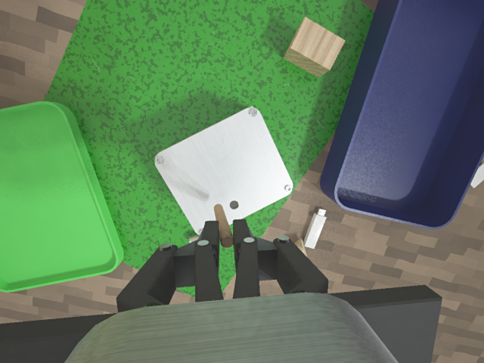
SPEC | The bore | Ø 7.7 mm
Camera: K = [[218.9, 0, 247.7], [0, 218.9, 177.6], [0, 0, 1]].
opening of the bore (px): (234, 205)
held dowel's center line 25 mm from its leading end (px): (221, 218)
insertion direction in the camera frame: [-0.11, -0.18, 0.98]
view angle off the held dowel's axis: 17 degrees
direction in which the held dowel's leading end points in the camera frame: [-0.21, -0.16, 0.96]
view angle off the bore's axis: 18 degrees
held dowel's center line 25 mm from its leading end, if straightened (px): (217, 219)
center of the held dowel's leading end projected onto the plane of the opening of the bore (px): (218, 202)
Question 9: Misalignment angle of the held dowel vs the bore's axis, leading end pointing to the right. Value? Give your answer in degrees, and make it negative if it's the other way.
-6
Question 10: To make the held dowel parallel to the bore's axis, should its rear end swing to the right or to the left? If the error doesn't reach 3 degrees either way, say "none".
left
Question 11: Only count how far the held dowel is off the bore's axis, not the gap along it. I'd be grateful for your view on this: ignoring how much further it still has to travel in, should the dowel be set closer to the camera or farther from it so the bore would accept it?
farther
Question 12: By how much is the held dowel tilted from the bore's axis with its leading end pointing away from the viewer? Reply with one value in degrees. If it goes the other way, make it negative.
1
